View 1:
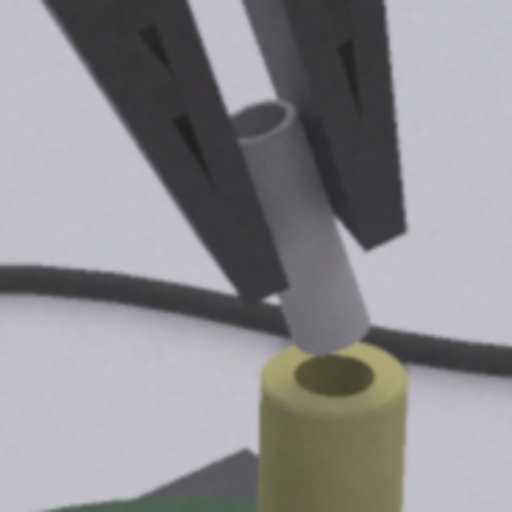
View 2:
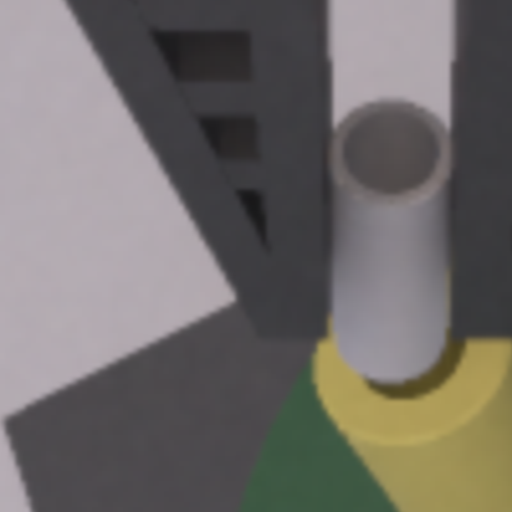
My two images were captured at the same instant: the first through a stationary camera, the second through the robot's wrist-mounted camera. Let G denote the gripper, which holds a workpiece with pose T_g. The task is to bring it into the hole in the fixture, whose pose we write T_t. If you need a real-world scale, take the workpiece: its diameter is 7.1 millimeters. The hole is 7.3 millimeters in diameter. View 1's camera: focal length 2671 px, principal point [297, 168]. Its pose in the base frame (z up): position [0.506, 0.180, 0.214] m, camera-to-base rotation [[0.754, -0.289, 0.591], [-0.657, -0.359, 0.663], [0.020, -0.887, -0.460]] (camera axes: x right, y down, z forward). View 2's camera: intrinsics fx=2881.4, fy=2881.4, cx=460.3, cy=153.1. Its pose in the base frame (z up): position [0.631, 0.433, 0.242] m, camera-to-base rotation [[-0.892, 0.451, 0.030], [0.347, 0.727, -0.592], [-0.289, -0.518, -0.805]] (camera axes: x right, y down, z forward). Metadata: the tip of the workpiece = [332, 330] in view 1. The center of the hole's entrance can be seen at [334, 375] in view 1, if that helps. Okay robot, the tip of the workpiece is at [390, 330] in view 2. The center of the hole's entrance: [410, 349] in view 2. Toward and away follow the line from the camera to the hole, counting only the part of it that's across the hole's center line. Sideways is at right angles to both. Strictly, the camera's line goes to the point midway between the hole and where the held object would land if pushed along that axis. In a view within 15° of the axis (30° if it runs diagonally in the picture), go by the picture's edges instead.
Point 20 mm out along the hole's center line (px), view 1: [340, 180]
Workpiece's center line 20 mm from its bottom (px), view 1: [266, 147]
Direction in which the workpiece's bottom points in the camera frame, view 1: [0.29, 0.82, 0.49]
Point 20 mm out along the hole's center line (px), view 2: [308, 192]
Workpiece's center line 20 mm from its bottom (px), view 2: [391, 175]
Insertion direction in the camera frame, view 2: [0.29, 0.52, 0.81]
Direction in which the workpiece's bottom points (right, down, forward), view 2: [-0.02, 0.50, 0.87]
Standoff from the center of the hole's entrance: 4 mm
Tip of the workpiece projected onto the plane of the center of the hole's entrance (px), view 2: [410, 361]
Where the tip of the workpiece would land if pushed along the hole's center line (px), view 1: [331, 370]
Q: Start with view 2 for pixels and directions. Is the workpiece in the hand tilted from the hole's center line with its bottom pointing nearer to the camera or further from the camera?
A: Further
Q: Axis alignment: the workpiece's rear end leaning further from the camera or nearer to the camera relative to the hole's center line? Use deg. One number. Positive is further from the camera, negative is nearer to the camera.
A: -12
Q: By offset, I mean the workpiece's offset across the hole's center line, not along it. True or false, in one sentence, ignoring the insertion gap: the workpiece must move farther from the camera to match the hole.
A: True, it must move farther from the camera.
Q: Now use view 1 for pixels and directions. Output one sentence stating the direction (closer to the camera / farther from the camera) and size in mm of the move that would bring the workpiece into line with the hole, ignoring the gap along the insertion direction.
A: Move it 1 mm closer to the camera.
